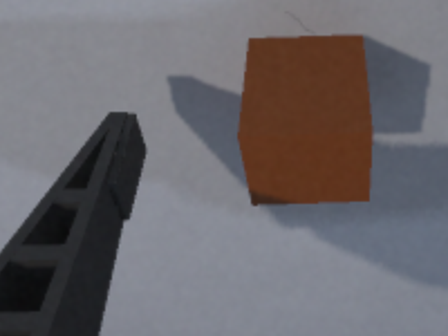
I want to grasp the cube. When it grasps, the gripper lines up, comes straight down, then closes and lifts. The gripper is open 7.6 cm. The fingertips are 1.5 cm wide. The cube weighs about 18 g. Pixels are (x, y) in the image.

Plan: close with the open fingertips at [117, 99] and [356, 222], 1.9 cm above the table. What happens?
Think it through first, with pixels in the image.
Way in: clear.
The fingers overlap it by 0.9 cm from their tips.
They meet a corner or a slope.
That's too steep for friction to hold.
Answer: It slips out as the fingers close.
